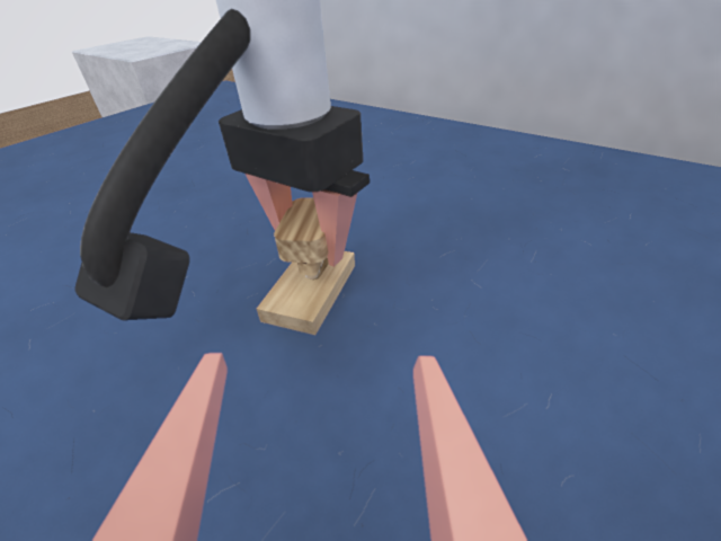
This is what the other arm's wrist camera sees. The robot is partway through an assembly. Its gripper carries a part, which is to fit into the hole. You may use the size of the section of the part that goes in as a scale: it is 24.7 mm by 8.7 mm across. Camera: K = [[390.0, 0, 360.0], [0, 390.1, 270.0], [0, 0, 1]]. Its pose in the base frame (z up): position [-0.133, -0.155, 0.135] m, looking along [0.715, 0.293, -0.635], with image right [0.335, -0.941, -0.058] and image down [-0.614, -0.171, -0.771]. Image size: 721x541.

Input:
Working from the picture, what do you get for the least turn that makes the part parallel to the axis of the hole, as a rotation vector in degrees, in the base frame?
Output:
[0, 0, 0]

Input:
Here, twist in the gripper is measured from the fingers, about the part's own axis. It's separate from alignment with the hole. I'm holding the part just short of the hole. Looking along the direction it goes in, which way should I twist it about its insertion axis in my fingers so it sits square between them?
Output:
Clockwise

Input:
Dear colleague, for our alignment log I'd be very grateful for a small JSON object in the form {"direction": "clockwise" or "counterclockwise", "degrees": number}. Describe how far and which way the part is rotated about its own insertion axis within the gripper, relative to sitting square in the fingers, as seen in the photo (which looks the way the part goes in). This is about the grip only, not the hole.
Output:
{"direction": "counterclockwise", "degrees": 25}

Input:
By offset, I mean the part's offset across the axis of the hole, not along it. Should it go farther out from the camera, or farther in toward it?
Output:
Farther out from the camera, 5 mm.

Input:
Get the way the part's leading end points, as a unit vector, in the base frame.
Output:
[-0.01, 0.00, -1.00]

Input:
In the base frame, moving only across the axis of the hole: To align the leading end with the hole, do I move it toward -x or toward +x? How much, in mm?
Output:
+x, 5 mm

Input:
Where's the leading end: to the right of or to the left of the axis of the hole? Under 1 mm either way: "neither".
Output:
left

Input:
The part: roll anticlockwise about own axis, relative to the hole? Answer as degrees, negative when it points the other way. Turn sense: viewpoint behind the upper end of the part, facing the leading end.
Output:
11

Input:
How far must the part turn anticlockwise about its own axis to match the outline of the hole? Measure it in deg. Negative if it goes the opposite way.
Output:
-11

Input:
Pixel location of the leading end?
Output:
(314, 268)

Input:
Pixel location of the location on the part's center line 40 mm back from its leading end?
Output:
(306, 218)

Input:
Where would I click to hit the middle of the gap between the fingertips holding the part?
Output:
(312, 254)

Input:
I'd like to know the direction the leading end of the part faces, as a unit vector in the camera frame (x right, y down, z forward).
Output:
[0.05, 0.77, 0.63]

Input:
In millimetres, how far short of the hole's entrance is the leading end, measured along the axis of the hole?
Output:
4 mm

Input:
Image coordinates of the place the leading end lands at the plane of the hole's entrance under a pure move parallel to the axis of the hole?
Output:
(315, 273)

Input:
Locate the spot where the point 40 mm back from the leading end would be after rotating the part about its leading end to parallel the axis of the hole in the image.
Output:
(306, 218)

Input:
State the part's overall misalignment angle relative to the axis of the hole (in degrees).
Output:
0°
